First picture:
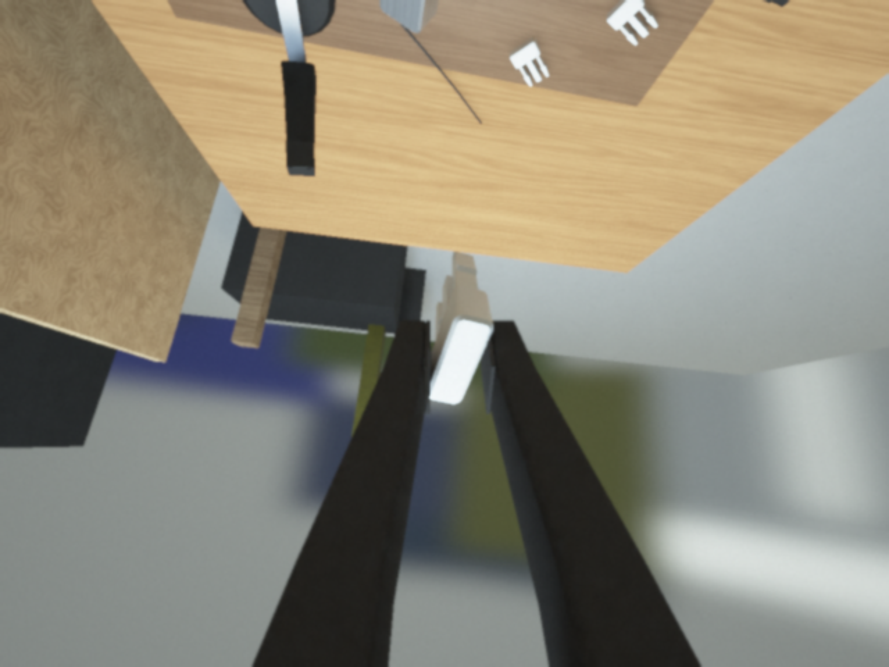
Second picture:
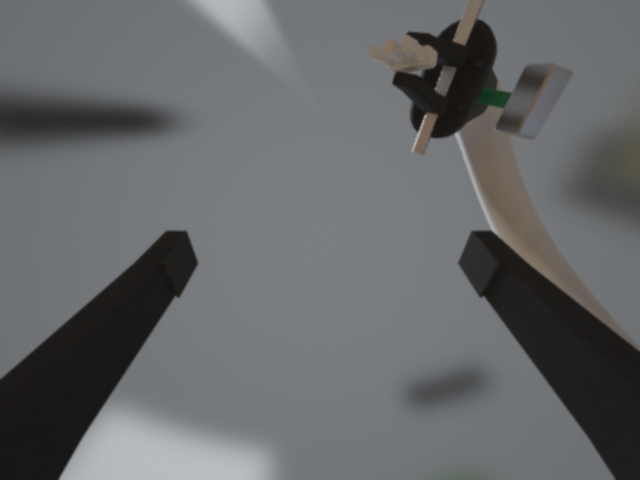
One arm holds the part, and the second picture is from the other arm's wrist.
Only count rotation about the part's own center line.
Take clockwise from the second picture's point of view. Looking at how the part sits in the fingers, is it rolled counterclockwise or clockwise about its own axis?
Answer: Counterclockwise

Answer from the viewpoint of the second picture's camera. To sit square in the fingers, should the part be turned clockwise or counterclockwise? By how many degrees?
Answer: 16° clockwise

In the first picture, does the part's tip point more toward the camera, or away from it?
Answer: Away

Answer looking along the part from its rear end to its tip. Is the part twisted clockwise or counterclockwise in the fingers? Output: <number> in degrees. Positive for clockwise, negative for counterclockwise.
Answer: +16
